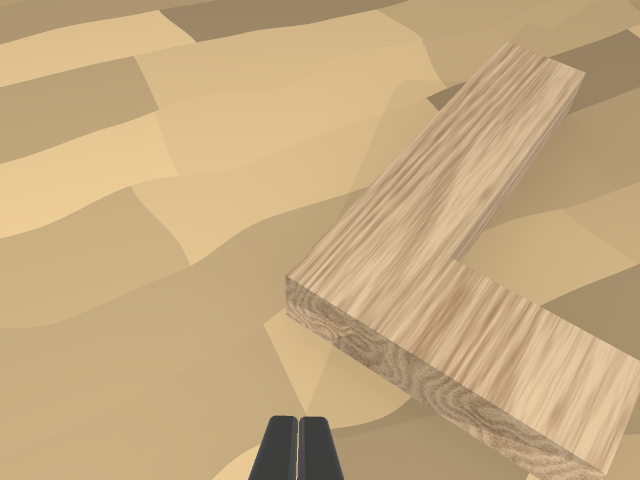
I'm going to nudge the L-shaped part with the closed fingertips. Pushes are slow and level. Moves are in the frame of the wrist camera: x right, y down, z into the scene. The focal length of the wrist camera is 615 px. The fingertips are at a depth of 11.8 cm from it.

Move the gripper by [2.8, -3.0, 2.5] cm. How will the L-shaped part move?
It slides along with almost no turn.
